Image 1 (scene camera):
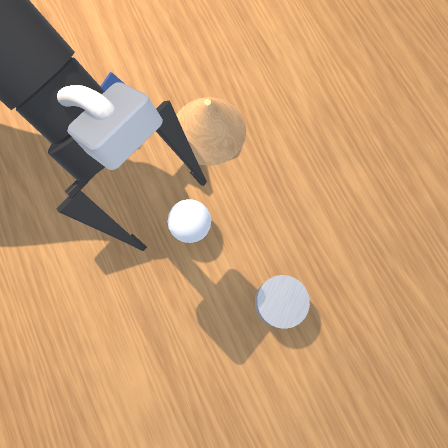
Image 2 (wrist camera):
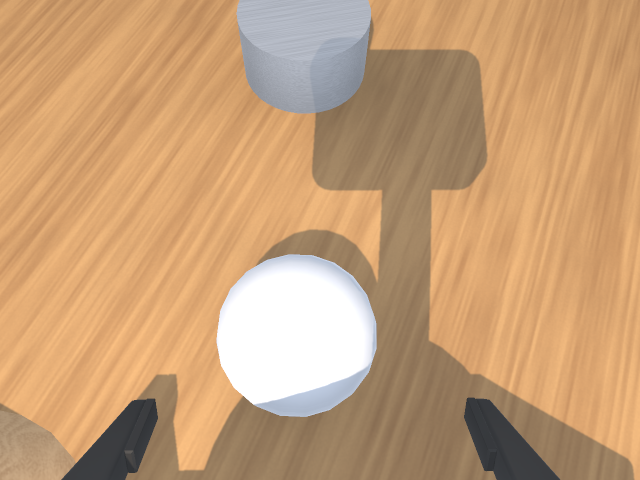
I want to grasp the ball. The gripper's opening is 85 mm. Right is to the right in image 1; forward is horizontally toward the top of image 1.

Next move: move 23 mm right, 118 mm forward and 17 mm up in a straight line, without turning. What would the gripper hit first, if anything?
The cone
